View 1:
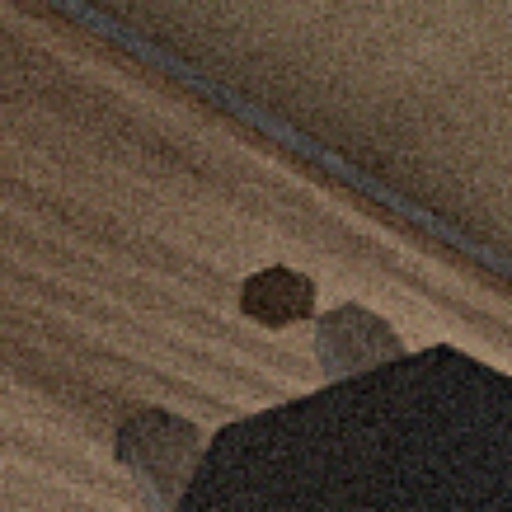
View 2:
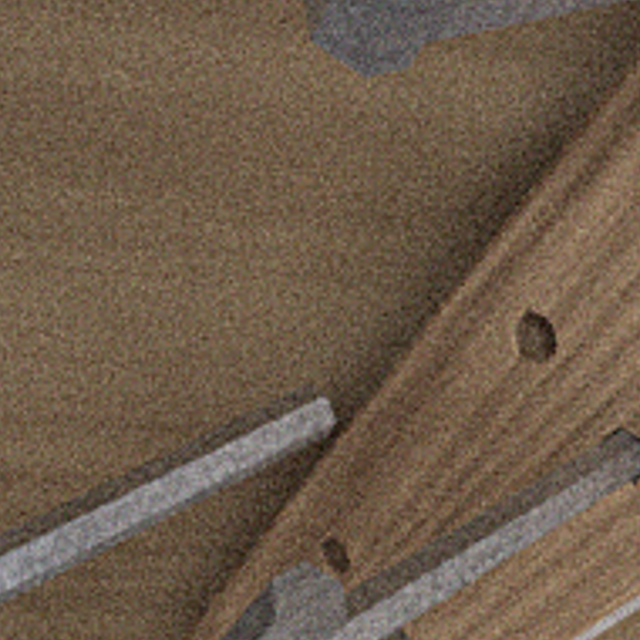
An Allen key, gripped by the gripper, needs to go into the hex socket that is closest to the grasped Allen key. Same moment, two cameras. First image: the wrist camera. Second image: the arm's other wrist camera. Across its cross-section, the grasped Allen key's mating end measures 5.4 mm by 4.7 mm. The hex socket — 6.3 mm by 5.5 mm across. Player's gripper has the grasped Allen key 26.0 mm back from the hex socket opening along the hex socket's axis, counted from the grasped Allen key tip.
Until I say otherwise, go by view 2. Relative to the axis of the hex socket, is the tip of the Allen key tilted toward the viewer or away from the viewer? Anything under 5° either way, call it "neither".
toward
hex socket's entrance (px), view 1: (278, 296)
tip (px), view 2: (321, 407)
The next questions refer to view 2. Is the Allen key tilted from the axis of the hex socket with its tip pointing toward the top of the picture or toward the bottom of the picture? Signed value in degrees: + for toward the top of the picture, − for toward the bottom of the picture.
2
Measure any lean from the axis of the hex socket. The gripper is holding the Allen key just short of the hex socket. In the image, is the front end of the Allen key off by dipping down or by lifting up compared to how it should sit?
up
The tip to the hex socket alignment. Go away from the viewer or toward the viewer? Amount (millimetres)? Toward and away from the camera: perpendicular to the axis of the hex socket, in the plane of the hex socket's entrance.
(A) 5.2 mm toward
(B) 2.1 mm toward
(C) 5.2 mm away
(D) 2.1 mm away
A
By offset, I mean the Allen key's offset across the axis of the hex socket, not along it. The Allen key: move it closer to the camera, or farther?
Closer
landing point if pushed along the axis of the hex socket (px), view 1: (263, 235)
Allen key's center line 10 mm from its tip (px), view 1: (367, 363)
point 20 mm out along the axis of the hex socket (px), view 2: (405, 398)
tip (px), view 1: (349, 333)
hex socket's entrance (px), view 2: (533, 338)
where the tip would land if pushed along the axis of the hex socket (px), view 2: (491, 331)
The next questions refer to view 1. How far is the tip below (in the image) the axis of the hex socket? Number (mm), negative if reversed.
-5.8
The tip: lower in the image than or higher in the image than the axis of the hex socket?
higher
